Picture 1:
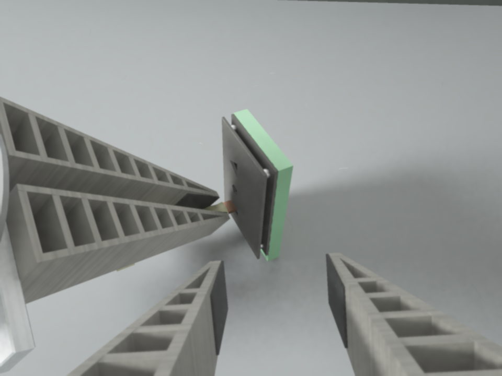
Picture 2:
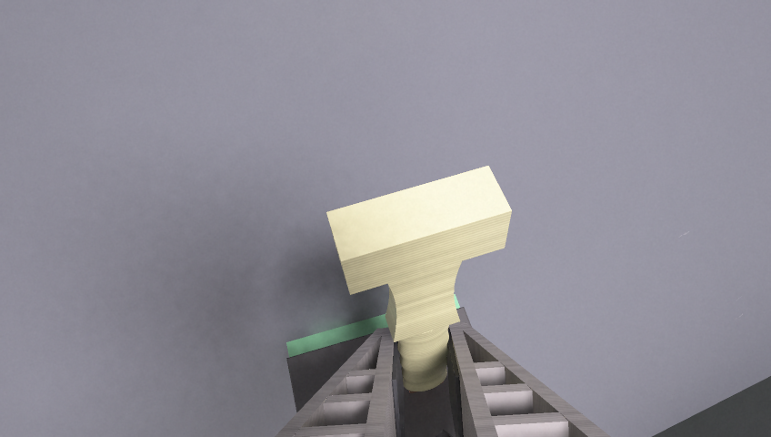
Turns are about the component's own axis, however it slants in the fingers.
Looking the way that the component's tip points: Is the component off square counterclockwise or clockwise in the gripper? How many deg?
counterclockwise, 14.7°

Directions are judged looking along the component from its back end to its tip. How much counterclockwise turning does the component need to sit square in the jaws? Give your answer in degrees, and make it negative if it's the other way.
-14.7

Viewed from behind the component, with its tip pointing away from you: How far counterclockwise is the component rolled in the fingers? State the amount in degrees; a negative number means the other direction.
+14.7
